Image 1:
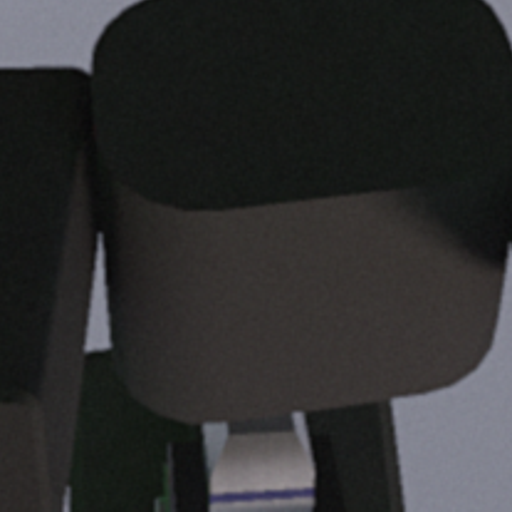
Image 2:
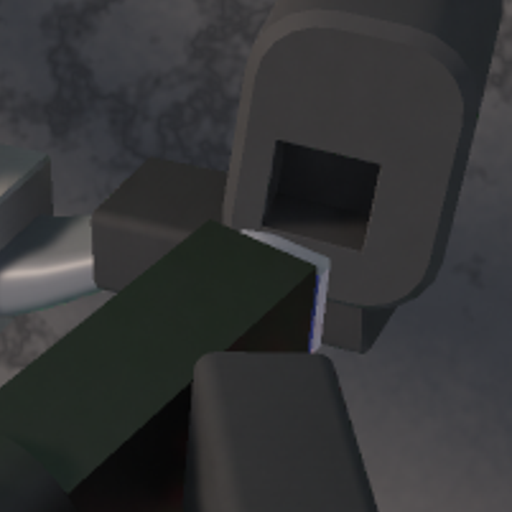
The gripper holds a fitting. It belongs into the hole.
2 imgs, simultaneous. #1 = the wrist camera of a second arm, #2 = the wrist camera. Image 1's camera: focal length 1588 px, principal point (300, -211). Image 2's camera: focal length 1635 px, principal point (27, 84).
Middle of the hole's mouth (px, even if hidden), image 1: (261, 321)
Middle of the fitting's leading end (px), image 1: (258, 410)
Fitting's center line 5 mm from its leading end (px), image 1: (256, 462)
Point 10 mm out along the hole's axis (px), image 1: (259, 397)
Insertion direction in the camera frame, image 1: [0.03, -0.81, -0.59]
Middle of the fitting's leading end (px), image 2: (298, 272)
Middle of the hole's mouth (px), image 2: (319, 197)
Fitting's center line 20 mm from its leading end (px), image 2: (161, 396)
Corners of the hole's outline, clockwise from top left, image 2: (277, 140), (380, 165), (362, 252), (261, 226)
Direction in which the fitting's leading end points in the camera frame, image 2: [0.63, -0.39, 0.67]
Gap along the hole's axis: 12.7 mm
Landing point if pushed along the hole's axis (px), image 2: (326, 198)
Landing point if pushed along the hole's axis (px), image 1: (260, 315)

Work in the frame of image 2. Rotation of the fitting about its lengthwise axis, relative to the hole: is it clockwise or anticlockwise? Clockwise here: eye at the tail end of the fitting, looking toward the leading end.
Anticlockwise

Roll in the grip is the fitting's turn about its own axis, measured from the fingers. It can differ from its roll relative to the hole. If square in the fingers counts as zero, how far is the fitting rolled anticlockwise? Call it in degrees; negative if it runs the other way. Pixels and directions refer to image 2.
1.8

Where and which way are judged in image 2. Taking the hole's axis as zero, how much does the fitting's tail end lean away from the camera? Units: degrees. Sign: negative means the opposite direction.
6.7

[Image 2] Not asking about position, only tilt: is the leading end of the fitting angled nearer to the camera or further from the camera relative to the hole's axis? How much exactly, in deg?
6.7° nearer

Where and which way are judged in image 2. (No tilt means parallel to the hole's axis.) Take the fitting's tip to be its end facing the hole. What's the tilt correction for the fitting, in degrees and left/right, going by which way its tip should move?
18.6° left

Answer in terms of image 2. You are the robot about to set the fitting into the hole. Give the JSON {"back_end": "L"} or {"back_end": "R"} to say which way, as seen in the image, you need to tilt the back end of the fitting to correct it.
{"back_end": "R"}
